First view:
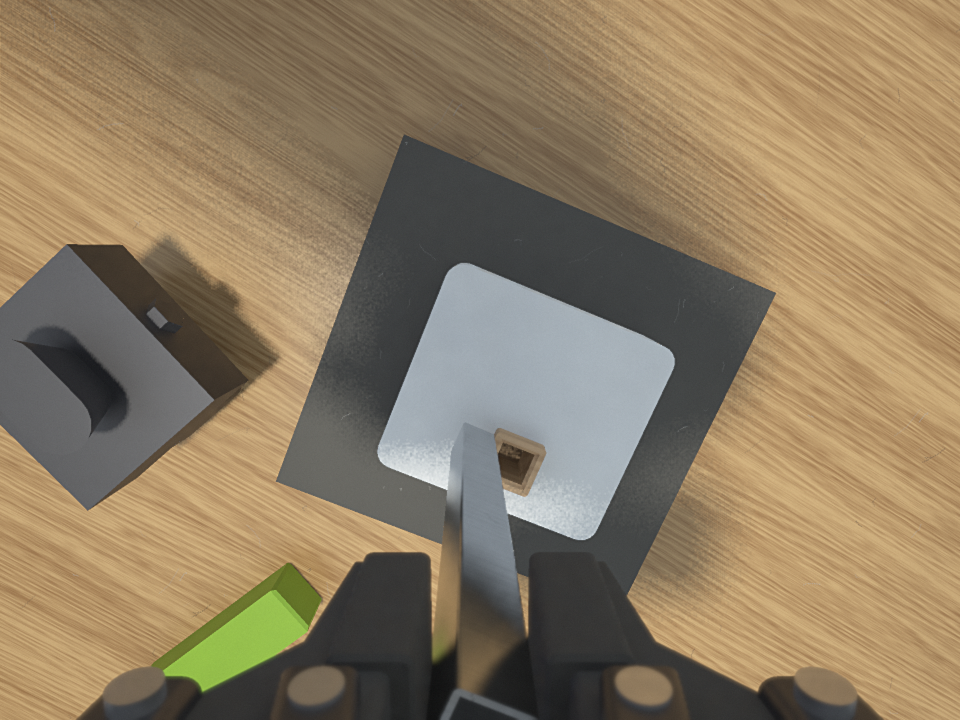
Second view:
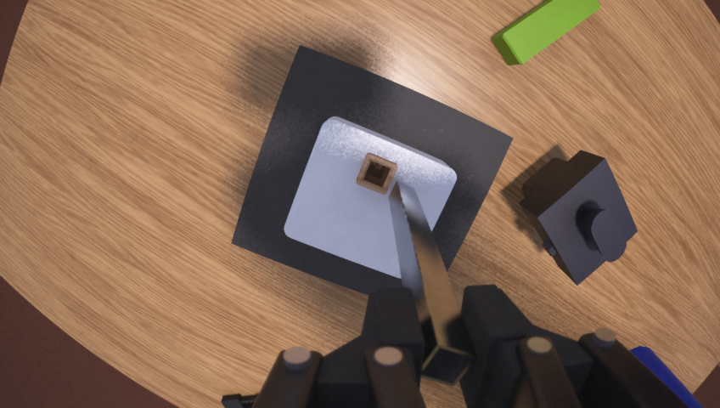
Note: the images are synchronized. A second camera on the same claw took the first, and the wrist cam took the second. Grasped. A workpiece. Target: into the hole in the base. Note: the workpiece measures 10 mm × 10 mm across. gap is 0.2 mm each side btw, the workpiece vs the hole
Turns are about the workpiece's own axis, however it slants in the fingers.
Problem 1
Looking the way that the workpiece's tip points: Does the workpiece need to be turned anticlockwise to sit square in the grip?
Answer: yes
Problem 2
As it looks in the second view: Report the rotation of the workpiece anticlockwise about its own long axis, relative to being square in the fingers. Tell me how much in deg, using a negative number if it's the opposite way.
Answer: -24
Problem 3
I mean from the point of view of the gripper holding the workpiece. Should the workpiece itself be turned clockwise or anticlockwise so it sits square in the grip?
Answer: anticlockwise
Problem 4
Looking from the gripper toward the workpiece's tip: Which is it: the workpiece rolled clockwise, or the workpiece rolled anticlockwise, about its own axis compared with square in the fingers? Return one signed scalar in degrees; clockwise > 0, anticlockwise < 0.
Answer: 24
